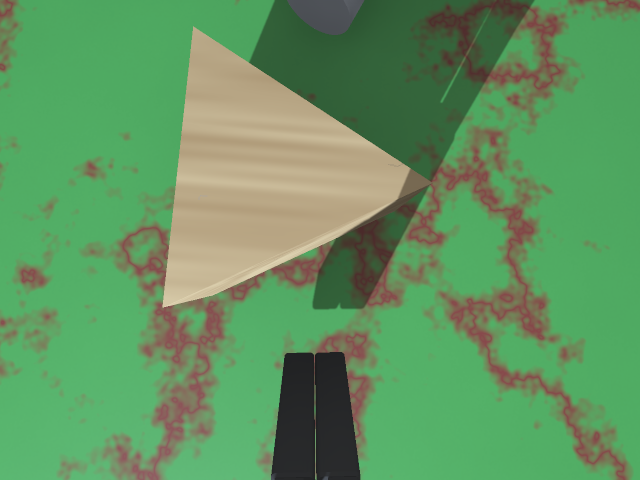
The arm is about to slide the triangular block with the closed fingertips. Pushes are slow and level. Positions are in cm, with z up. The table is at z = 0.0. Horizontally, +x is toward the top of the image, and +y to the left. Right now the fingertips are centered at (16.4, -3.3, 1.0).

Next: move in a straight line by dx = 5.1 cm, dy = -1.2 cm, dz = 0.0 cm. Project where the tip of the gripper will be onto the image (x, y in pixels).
(358, 173)

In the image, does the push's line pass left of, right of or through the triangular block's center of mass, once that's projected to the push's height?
Right of it

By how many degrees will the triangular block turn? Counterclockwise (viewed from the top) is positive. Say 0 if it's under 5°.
35

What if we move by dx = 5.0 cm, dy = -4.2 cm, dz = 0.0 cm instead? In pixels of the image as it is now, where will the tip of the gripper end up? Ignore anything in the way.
(465, 176)
